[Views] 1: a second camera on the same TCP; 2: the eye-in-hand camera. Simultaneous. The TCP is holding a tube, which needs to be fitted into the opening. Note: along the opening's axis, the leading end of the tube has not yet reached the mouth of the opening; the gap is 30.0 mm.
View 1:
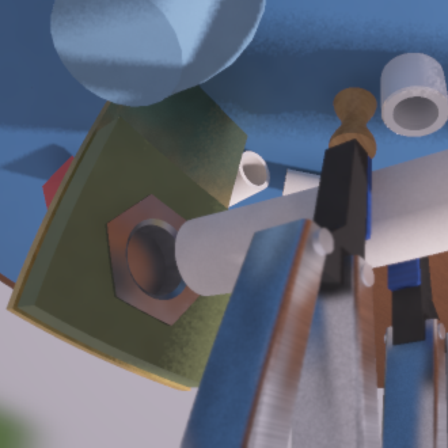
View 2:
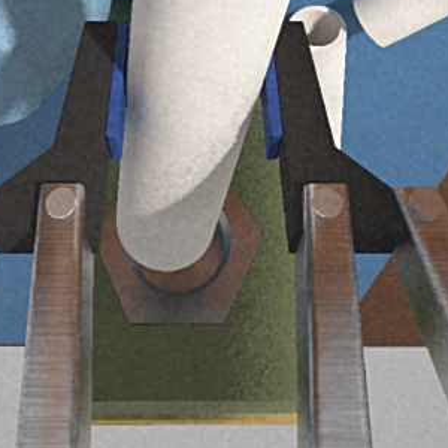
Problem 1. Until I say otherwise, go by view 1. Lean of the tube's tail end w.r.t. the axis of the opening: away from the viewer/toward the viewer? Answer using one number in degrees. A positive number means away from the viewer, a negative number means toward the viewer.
7
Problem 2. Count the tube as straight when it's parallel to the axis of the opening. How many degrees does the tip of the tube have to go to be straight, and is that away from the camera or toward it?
7°, away from the camera
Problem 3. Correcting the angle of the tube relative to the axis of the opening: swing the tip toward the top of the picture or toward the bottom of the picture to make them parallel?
Down
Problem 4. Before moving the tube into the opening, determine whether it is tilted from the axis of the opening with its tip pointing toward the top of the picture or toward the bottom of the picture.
Up
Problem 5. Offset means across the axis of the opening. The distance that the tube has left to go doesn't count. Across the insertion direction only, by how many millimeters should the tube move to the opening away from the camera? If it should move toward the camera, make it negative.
+5.7 mm
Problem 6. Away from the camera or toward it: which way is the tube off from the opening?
toward
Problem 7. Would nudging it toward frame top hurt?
No
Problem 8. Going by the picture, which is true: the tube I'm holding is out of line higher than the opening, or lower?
lower
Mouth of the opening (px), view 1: (159, 259)
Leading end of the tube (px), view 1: (201, 257)
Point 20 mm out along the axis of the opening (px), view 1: (192, 250)
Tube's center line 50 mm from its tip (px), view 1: (337, 228)
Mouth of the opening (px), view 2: (178, 238)
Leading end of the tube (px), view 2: (165, 218)
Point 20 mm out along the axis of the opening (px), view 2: (177, 211)
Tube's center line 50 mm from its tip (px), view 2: (186, 111)
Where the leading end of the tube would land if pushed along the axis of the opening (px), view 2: (169, 258)
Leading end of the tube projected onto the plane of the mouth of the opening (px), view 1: (150, 269)
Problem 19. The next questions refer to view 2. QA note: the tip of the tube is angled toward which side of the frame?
Left
